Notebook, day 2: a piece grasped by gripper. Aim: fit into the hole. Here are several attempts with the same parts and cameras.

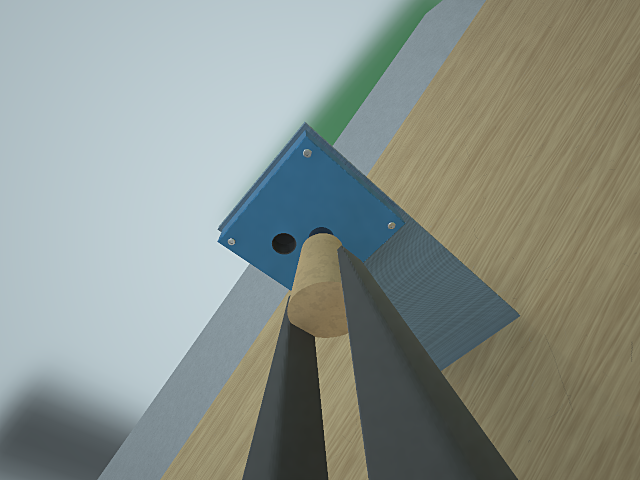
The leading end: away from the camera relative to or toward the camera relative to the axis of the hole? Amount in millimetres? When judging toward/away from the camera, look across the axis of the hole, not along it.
Toward, 13 mm
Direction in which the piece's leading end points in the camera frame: [-0.03, -0.58, 0.82]

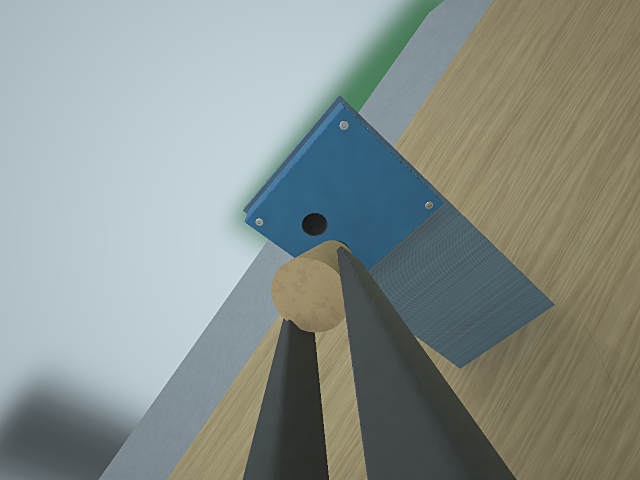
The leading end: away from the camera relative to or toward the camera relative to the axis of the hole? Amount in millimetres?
Away, 9 mm
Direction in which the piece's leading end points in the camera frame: [0.30, -0.30, 0.91]

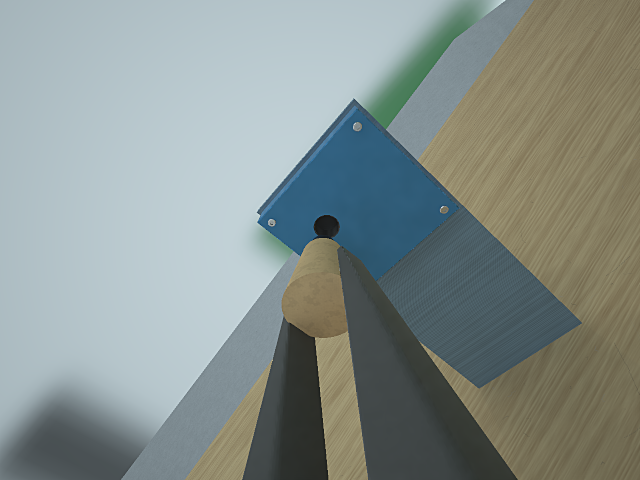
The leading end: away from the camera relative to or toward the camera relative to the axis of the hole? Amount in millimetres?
Away, 5 mm
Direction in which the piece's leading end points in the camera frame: [0.04, -0.45, 0.89]

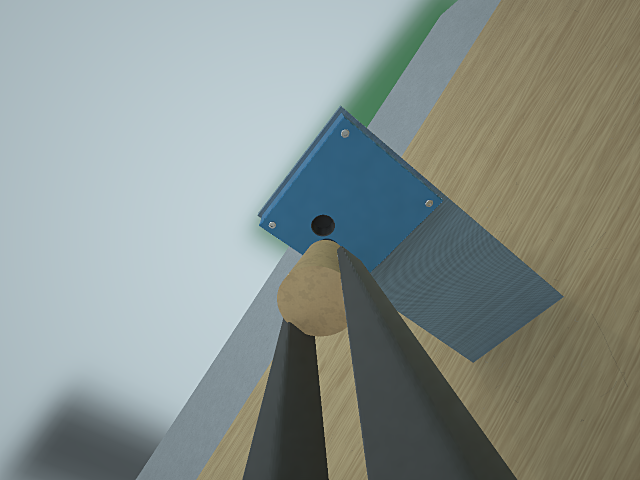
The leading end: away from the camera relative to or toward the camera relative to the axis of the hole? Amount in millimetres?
Away, 1 mm
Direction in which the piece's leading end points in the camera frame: [0.12, -0.38, 0.92]

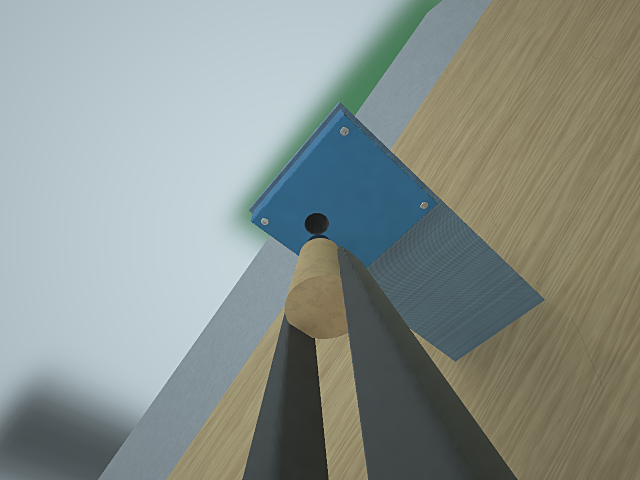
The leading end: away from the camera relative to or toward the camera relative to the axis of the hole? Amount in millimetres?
0 mm
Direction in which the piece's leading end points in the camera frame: [-0.03, -0.48, 0.88]
